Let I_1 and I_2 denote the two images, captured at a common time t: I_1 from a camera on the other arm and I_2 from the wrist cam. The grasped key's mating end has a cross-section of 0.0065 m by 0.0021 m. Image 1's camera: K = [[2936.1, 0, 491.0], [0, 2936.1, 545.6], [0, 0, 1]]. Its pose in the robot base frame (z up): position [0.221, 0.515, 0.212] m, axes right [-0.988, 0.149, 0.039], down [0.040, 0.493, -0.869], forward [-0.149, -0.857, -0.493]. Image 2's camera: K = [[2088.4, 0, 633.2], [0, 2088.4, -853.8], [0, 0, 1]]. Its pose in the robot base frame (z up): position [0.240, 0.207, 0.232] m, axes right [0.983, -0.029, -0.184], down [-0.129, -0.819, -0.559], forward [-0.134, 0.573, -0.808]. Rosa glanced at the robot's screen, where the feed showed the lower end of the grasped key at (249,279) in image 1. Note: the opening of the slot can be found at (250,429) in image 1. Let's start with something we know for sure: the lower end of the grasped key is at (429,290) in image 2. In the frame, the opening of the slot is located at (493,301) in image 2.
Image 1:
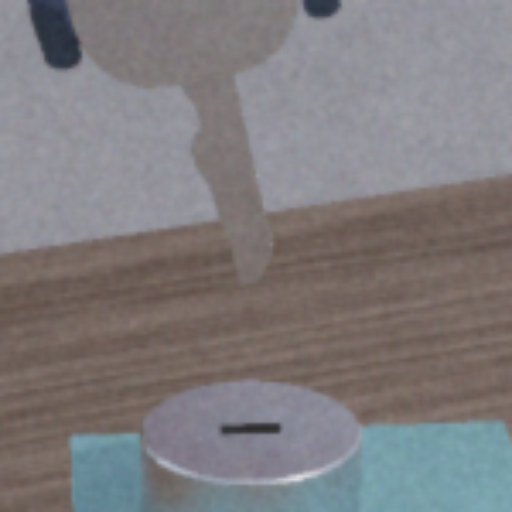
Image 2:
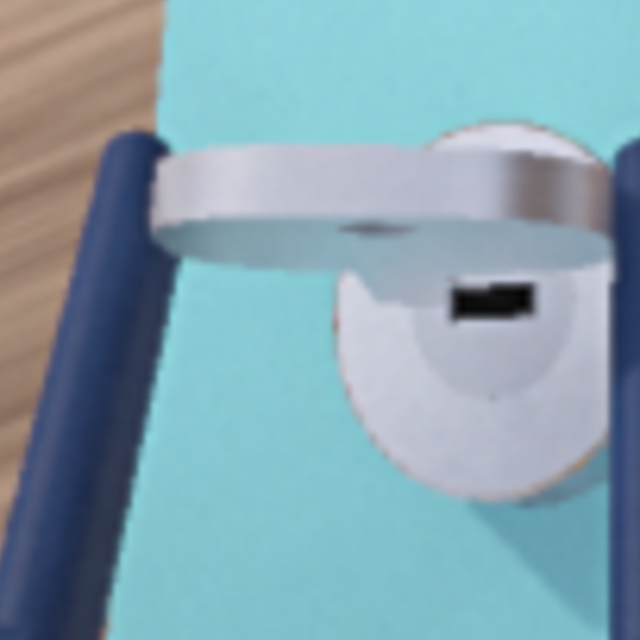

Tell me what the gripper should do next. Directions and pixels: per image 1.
Swing the grasped key's rear end 12° to the right, pivoting on its leading end. Turn it 2° anticlockwise, as seen from its rear end. Shift the grasped key 1.1 mm nearer to the camera. Then push it straight in.
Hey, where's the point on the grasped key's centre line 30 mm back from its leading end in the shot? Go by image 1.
(189,19)
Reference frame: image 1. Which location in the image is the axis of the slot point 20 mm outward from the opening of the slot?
(250,263)
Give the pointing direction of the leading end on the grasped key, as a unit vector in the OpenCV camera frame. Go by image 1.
[0.16, 0.85, 0.50]
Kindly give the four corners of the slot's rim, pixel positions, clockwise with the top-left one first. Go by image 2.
(448,286), (537,281), (537,317), (448,322)
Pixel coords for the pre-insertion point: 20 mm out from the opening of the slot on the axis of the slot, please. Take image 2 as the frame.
(420,267)
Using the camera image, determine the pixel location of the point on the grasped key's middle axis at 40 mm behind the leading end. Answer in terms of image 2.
(381,202)
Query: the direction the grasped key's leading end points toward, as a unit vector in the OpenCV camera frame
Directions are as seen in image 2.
[-0.02, 0.56, 0.83]
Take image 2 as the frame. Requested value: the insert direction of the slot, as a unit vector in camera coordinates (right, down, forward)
[0.18, 0.56, 0.81]
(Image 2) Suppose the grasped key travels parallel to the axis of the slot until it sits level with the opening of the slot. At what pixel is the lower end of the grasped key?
(493,318)
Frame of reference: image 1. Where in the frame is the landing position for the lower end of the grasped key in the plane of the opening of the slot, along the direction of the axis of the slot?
(249,424)
